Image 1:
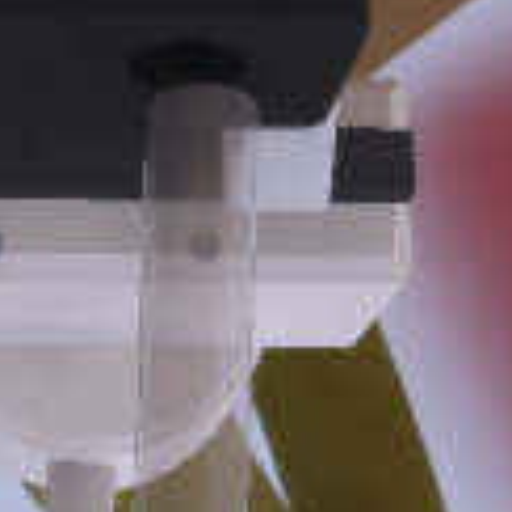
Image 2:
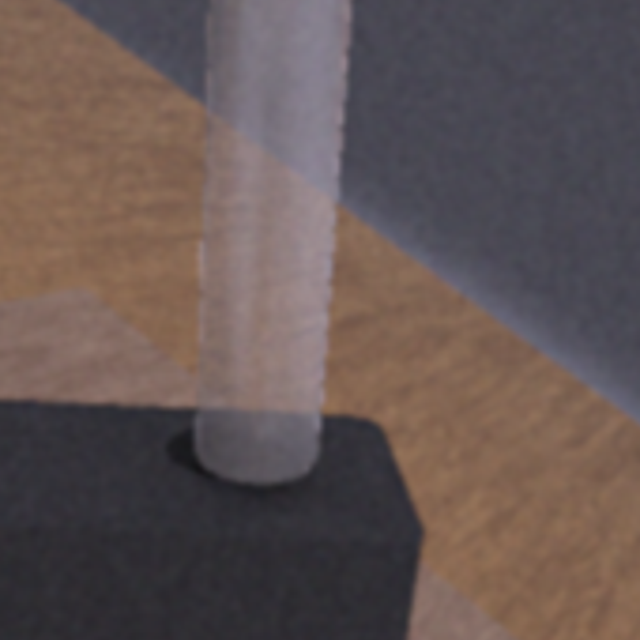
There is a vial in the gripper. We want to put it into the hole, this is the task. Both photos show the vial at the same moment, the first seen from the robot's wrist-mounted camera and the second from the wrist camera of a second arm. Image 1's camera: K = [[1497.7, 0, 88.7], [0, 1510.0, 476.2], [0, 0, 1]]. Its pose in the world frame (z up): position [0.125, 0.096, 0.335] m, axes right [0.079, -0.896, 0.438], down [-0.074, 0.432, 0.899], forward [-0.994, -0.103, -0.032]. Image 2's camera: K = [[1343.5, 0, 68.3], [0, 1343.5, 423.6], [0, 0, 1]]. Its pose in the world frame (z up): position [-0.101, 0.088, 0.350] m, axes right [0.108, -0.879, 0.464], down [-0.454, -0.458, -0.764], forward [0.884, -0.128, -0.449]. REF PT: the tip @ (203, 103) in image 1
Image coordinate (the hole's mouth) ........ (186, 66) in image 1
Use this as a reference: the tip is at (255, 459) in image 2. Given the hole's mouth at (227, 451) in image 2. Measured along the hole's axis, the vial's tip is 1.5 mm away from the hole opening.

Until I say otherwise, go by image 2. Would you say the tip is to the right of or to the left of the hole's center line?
right
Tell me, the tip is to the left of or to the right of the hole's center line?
right
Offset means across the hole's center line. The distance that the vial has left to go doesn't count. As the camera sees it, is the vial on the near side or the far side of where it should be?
the near side
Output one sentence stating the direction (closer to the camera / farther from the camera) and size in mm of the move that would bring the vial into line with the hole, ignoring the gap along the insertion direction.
Move it 4 mm farther from the camera.
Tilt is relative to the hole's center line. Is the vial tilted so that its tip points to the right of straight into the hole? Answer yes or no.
yes
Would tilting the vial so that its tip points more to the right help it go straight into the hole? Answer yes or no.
no
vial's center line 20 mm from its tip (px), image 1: (196, 325)
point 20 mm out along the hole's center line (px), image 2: (247, 223)
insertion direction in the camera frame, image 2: [-0.03, 0.91, 0.41]
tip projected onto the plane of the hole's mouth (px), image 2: (254, 475)
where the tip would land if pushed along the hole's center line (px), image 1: (203, 86)
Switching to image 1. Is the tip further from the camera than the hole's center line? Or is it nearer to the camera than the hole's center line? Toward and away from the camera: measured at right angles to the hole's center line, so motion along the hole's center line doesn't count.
further
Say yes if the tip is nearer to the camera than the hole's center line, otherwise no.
no
